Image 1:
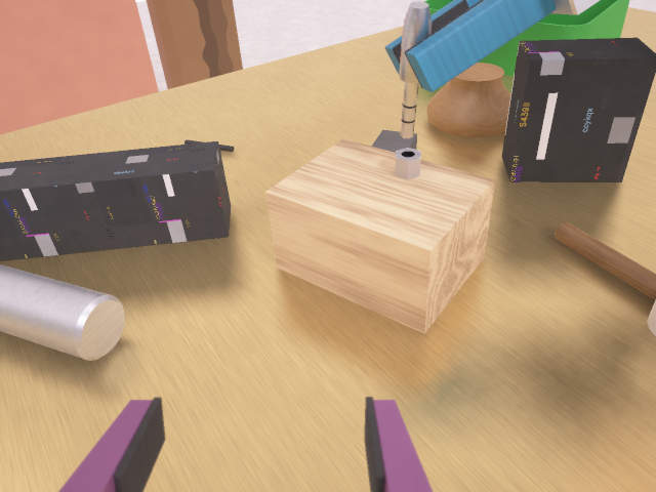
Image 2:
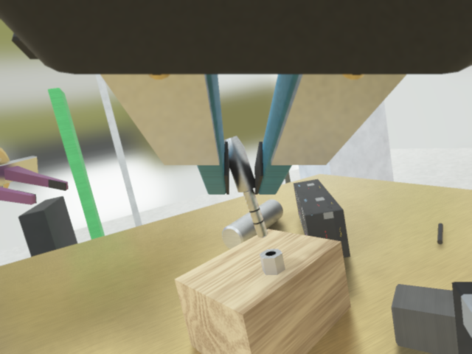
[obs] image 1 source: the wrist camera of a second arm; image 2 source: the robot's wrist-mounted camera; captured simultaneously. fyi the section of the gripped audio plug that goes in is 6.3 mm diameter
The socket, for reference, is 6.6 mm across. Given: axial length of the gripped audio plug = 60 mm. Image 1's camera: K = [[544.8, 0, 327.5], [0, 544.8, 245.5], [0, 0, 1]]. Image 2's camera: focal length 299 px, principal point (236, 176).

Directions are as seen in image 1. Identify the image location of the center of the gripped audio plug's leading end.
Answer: (406, 136)
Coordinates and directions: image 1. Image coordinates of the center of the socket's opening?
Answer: (408, 154)
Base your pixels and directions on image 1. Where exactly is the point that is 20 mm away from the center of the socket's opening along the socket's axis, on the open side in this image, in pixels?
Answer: (409, 115)
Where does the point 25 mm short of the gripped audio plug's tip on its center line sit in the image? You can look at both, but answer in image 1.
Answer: (411, 87)
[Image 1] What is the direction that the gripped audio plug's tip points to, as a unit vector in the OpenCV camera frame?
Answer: [0.02, 0.72, 0.69]
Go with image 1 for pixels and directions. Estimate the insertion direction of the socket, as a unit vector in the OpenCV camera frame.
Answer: [0.06, 0.80, 0.60]
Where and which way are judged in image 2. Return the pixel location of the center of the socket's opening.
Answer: (270, 253)
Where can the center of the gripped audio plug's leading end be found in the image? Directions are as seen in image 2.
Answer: (263, 236)
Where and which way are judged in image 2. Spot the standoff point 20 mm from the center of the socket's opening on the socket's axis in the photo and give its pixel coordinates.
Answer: (264, 221)
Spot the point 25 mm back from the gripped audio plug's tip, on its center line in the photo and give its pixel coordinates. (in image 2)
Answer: (250, 196)
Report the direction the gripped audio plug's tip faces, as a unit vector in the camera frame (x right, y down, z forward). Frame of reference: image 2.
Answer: [0.32, 0.93, 0.16]
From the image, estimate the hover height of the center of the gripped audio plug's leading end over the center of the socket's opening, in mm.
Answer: 10.6
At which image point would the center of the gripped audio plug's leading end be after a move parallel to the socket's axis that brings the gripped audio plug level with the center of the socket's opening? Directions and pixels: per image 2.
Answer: (266, 252)
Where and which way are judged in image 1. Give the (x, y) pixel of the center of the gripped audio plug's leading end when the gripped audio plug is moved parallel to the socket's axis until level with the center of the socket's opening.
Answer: (405, 156)
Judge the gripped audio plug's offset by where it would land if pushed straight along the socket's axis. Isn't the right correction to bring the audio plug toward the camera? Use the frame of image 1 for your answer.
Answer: No
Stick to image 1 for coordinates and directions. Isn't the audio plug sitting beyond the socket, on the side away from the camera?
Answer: No
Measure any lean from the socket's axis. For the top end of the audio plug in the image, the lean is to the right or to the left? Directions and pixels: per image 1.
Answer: right
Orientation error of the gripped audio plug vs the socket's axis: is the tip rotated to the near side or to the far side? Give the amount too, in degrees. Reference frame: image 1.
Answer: 6.4° to the far side
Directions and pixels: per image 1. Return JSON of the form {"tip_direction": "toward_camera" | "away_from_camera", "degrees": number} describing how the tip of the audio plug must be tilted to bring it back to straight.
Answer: {"tip_direction": "toward_camera", "degrees": 6.4}
